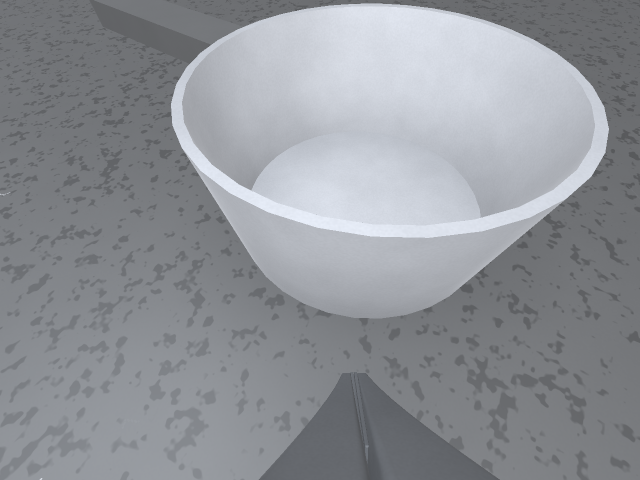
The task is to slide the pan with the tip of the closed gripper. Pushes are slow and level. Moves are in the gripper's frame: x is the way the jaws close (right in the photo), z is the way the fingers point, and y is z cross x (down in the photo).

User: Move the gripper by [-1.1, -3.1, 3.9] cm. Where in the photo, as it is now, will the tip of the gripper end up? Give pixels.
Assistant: [321, 262]

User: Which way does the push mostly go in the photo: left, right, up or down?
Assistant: up

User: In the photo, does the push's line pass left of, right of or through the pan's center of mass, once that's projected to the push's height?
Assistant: Left of it

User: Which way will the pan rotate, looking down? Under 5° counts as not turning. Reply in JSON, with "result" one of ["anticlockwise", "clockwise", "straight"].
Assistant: {"result": "clockwise"}
